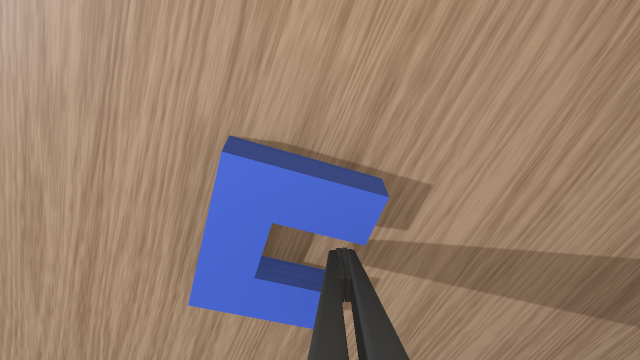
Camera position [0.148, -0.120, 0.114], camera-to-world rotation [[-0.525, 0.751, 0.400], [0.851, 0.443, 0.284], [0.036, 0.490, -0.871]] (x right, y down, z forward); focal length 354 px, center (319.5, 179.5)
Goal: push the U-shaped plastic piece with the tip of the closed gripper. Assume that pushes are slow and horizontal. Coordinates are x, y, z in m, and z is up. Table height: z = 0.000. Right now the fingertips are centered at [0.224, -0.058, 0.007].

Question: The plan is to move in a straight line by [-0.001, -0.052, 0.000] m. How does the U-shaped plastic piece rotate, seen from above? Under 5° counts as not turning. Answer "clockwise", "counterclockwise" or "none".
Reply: counterclockwise

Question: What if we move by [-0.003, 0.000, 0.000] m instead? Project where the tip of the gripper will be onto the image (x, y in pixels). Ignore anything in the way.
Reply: [345, 254]
